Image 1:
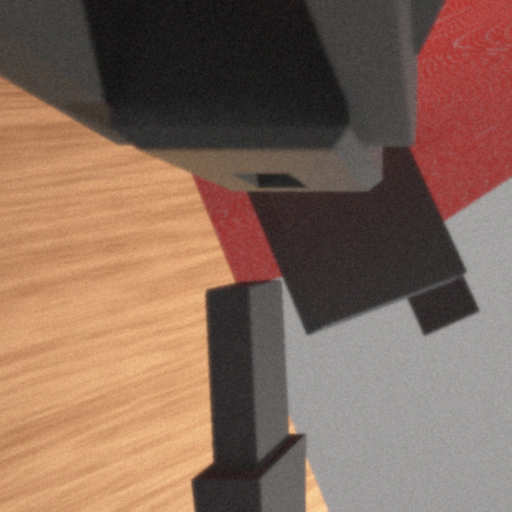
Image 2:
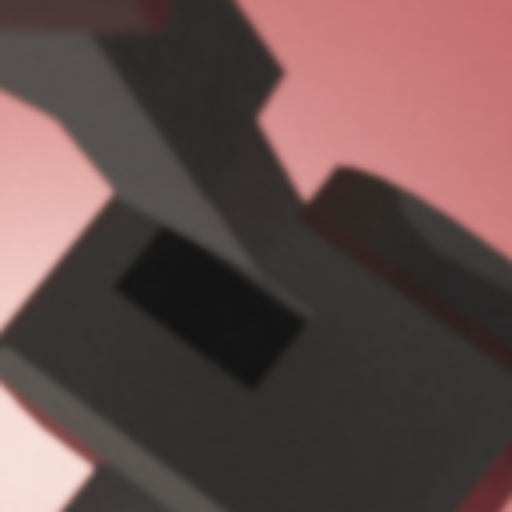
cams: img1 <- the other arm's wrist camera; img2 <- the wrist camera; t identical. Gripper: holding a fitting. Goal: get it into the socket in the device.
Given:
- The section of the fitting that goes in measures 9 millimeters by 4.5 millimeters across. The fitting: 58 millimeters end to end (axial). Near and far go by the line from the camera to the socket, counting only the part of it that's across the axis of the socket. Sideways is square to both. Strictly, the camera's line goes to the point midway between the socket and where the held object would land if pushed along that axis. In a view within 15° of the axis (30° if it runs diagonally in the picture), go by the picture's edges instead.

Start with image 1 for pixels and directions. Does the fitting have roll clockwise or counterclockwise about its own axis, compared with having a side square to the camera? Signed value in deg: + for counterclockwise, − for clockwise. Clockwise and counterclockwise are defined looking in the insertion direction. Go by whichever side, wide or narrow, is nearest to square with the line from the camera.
23.0
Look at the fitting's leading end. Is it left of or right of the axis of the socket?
Left
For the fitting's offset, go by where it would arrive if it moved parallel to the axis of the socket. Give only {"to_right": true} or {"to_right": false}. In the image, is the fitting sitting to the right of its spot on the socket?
{"to_right": false}
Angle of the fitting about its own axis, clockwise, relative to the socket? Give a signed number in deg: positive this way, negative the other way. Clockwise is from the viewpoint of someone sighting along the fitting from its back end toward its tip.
-6.4
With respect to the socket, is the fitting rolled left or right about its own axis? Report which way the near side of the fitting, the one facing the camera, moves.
Left
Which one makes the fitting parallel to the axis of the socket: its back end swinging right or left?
Left
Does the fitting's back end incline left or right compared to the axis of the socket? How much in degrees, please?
Right, 4.1°
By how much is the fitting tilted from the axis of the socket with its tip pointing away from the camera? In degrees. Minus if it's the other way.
-4.0
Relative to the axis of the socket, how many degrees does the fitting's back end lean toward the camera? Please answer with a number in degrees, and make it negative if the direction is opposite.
-4.0
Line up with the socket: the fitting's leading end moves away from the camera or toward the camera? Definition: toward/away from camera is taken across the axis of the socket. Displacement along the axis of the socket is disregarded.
Toward
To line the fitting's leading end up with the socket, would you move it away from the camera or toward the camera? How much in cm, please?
Toward, 0.09 cm
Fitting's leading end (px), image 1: (245, 283)
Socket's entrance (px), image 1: (272, 181)
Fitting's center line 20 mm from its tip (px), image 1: (255, 478)
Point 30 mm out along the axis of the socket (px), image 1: (264, 478)
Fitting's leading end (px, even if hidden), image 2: (212, 202)
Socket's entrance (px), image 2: (213, 300)
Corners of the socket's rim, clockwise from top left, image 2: (174, 210), (316, 312), (252, 393), (110, 288)
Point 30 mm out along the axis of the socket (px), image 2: (119, 104)
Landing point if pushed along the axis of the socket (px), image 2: (238, 263)
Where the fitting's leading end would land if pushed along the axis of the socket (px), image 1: (248, 181)
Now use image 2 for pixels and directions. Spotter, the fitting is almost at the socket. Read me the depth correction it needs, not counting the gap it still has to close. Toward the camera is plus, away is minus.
+1.4 mm
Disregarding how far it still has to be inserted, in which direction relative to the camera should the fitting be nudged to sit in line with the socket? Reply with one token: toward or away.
toward
